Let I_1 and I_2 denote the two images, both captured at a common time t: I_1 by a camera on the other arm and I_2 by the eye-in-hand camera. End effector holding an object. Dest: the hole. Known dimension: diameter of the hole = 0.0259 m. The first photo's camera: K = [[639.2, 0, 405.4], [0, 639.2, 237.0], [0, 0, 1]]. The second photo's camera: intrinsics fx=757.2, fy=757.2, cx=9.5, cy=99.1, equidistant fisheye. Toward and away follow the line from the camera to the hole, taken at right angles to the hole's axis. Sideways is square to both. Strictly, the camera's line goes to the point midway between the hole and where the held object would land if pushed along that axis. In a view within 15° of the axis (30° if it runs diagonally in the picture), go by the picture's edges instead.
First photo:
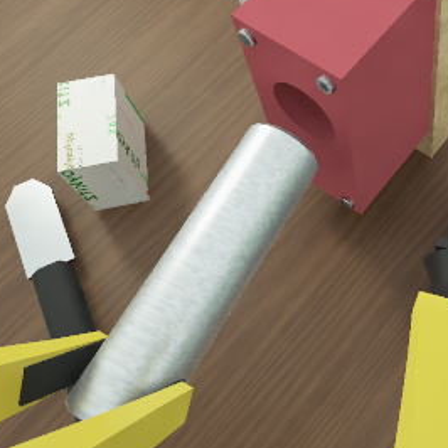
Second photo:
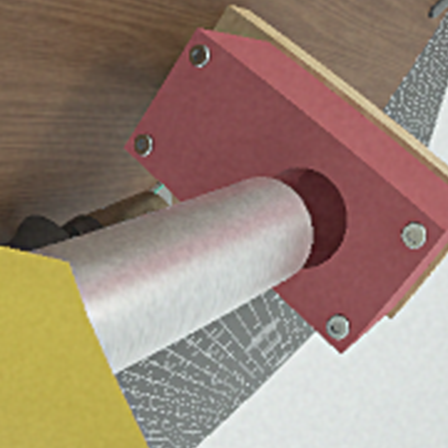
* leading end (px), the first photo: (286, 145)
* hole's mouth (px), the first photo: (303, 112)
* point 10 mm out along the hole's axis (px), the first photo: (284, 133)
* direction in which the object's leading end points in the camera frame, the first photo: [0.44, -0.83, 0.35]
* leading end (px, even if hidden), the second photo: (269, 227)
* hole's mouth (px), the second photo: (299, 218)
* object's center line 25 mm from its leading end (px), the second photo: (211, 254)
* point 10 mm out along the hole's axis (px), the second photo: (284, 223)
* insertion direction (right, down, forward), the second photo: [0.68, 0.02, 0.73]
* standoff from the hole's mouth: 13 mm
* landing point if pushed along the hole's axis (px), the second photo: (288, 221)
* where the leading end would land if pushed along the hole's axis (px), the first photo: (310, 119)

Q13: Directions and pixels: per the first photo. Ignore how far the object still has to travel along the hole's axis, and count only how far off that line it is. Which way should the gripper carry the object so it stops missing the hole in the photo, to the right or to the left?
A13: It should carry it to the left.

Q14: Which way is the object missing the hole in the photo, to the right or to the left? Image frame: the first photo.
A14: It's missing it to the right.

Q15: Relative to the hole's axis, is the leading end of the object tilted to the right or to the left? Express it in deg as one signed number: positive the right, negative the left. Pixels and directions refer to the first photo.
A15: -9

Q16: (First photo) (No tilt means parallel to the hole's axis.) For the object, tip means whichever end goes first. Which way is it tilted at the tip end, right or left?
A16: left

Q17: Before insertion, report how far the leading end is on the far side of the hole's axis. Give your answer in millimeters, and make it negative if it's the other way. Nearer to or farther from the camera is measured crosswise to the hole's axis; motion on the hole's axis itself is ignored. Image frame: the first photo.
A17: 0

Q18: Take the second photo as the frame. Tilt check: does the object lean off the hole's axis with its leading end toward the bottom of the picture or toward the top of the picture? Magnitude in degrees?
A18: 4° up

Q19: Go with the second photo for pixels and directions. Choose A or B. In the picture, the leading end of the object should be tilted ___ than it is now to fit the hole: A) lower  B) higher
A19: A
